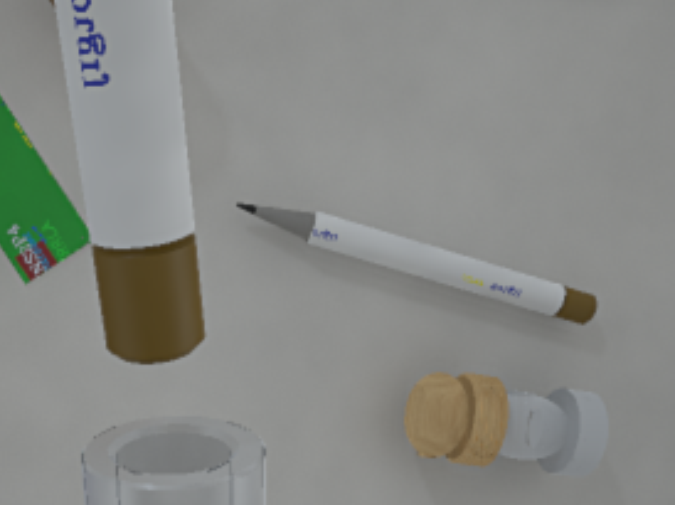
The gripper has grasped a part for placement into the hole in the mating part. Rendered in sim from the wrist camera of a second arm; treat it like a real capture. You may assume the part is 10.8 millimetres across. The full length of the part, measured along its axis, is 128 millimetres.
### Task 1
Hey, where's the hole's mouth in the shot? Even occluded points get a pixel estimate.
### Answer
(173, 447)
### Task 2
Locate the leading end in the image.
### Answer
(156, 348)
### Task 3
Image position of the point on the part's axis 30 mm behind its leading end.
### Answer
(120, 55)
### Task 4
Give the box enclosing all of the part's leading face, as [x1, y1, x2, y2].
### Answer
[116, 333, 196, 364]
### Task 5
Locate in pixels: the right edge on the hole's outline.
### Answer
(231, 445)
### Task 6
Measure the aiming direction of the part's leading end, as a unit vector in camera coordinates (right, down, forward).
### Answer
[0.11, 0.90, 0.43]
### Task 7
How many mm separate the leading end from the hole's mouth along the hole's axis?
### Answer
11.3 mm
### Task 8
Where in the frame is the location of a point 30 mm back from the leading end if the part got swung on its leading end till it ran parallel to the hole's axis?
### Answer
(144, 52)
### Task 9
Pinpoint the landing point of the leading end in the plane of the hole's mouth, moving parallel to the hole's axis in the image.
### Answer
(160, 444)
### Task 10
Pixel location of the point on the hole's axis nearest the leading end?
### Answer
(169, 350)
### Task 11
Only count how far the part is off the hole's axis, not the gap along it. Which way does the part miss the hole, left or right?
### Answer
left
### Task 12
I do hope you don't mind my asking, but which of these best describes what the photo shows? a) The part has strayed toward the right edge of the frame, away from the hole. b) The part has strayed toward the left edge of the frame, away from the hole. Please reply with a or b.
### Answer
b
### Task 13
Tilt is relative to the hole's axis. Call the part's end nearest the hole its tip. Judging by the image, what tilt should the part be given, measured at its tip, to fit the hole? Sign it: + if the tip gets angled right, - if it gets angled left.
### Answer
-4°
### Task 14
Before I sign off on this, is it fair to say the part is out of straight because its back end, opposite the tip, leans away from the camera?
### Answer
No
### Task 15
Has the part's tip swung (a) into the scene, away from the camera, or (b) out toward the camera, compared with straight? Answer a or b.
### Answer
a
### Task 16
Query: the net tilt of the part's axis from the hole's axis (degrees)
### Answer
7 deg
